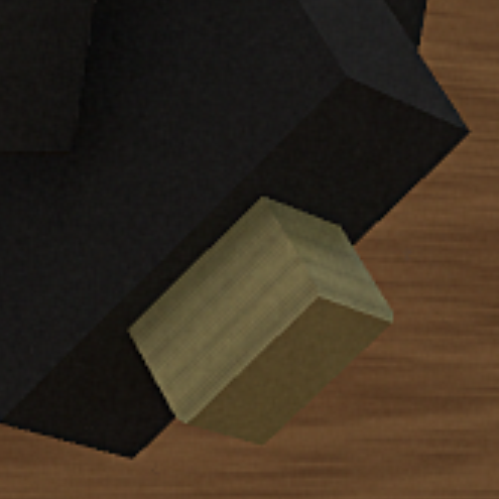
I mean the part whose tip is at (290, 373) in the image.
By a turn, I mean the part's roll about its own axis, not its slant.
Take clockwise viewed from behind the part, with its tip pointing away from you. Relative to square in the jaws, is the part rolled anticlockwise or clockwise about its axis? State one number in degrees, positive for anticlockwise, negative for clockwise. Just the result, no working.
+20
